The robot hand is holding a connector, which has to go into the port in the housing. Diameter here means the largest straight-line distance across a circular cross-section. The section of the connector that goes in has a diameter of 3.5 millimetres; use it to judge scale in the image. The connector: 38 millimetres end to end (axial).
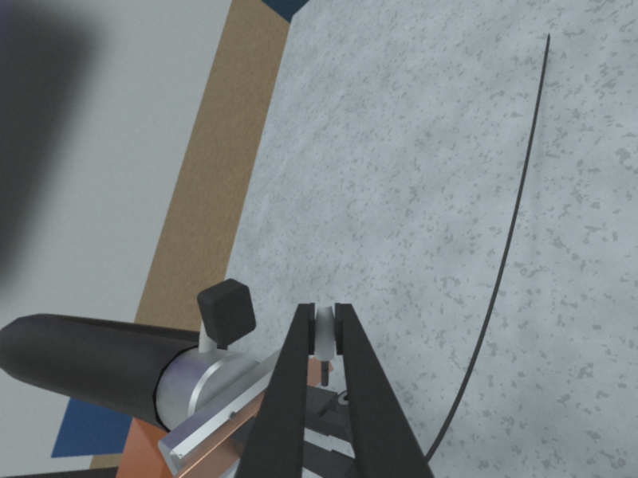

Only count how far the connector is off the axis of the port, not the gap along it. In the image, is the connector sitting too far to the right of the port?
No

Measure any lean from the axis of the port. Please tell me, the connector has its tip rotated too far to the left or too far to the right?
Too far to the left.

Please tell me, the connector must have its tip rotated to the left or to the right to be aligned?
To the right.

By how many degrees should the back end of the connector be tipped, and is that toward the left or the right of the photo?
19°, toward the left.

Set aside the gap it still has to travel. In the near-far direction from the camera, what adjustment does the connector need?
Move it nearer the camera.

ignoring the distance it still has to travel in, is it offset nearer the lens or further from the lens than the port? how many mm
further from the lens, 6.0 mm
